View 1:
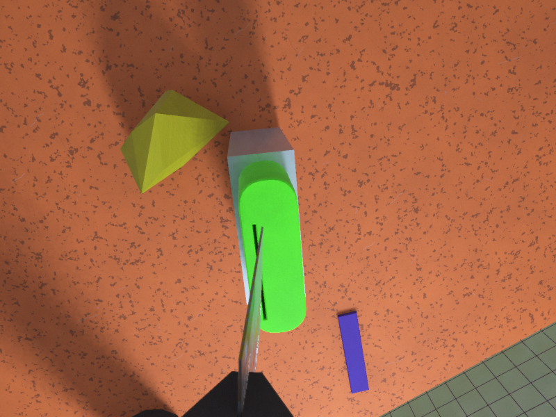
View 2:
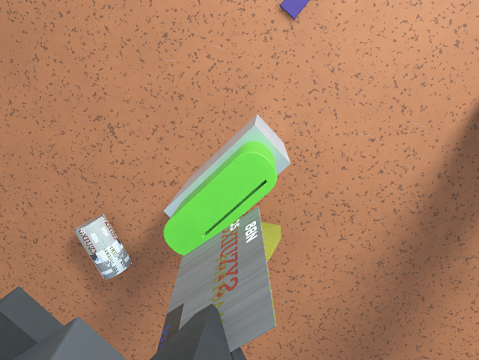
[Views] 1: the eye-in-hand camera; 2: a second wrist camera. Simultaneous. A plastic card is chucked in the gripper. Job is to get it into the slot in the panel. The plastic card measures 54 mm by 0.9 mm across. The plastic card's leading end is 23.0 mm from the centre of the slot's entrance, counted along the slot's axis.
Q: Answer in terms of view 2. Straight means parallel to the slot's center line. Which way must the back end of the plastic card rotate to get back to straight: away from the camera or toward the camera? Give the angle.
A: Toward the camera, 3°
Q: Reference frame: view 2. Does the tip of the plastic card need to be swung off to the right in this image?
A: Yes.
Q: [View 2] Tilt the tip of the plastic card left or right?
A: Right
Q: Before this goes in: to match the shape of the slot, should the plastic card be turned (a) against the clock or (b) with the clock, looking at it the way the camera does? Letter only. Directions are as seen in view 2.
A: a
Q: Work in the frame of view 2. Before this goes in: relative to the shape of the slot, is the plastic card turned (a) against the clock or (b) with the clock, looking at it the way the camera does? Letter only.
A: b
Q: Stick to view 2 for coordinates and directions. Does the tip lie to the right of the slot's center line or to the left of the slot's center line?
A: Left
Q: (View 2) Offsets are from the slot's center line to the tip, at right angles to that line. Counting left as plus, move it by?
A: -4.7 mm
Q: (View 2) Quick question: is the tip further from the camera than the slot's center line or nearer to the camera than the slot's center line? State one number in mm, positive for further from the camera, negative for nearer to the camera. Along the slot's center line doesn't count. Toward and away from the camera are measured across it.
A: 6.8
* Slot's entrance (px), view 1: (259, 274)
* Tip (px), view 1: (260, 281)
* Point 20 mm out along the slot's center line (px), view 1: (261, 294)
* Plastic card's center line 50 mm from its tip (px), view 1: (251, 353)
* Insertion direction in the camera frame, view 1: [-0.09, -0.33, 0.94]
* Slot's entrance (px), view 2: (233, 209)
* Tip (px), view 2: (219, 232)
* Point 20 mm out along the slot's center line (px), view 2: (230, 222)
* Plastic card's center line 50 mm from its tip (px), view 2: (214, 291)
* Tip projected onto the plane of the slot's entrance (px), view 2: (224, 217)
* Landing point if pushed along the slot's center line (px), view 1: (258, 259)
